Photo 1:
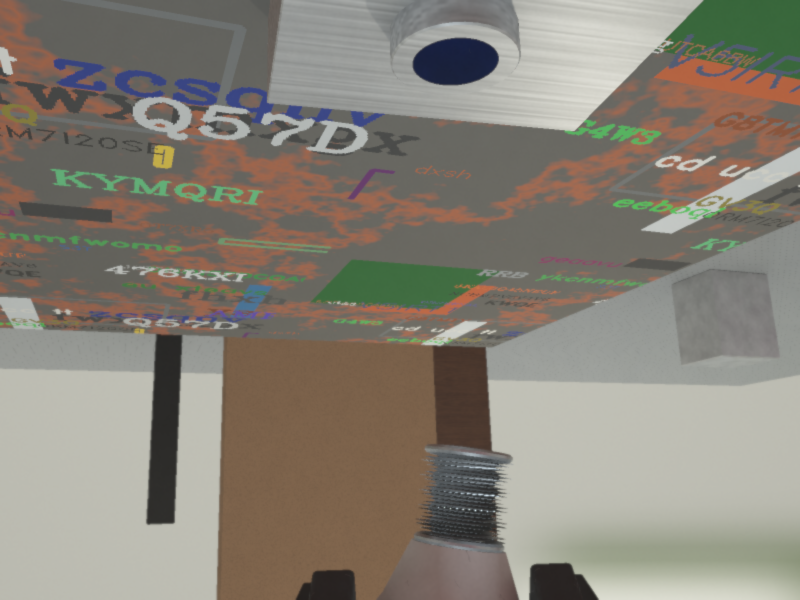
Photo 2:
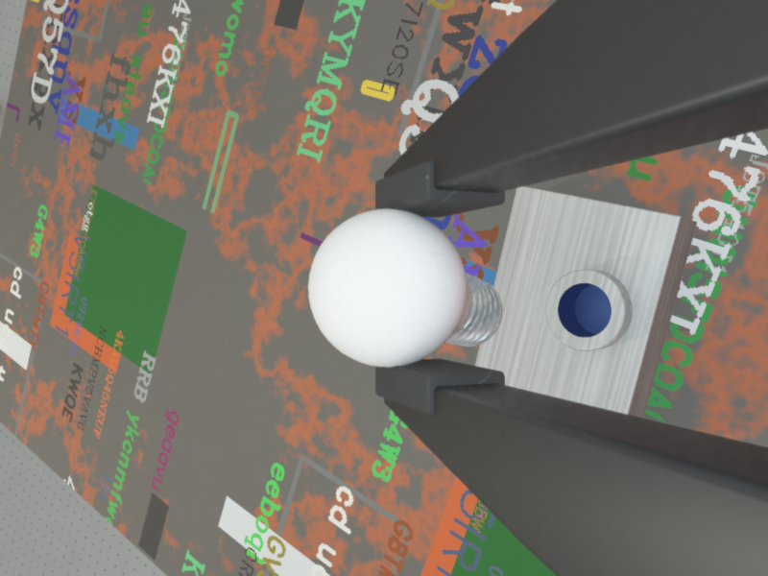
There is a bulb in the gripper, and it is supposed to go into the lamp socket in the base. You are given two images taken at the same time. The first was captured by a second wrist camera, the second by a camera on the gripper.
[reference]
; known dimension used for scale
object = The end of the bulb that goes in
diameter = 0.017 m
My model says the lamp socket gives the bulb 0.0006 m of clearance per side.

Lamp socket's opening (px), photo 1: x=455, y=62
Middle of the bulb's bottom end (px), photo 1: x=468, y=449
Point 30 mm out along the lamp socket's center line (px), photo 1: x=462, y=195
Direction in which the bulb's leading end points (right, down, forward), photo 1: [0.13, -0.96, 0.23]
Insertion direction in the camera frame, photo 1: [-0.03, -0.97, 0.25]
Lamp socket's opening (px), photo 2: x=584, y=310
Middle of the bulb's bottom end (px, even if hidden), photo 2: x=472, y=312
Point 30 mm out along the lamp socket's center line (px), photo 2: x=550, y=312
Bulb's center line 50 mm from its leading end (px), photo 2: x=346, y=276
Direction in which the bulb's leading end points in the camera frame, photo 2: [0.57, 0.16, 0.81]
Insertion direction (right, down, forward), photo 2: [0.56, 0.00, 0.83]
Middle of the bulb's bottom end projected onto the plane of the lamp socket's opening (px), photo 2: x=583, y=305
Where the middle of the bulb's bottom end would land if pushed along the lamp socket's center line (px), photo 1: x=448, y=63

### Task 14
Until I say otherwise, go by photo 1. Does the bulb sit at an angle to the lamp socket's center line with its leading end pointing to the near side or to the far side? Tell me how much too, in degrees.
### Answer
0°

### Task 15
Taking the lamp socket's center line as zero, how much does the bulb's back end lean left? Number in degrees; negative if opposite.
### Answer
+9

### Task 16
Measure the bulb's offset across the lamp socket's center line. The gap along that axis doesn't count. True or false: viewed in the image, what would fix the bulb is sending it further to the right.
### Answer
True
